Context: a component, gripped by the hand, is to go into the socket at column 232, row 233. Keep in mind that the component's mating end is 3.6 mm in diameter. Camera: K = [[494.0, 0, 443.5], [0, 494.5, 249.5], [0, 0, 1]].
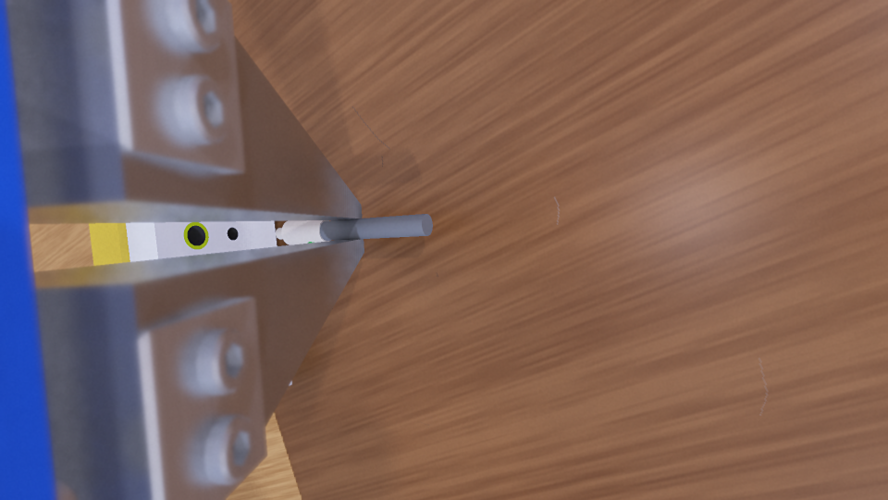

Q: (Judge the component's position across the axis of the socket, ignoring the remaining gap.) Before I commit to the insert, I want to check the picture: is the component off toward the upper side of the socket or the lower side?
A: It's off toward the lower side in the picture.

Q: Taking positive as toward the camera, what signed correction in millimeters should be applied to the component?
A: +11.3 mm

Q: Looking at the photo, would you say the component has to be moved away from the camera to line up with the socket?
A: No

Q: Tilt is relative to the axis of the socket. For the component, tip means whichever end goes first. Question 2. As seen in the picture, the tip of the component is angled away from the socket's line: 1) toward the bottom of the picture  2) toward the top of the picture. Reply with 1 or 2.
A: 2

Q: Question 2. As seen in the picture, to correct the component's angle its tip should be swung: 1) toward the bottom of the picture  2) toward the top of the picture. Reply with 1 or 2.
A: 1

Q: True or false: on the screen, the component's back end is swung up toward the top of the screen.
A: False
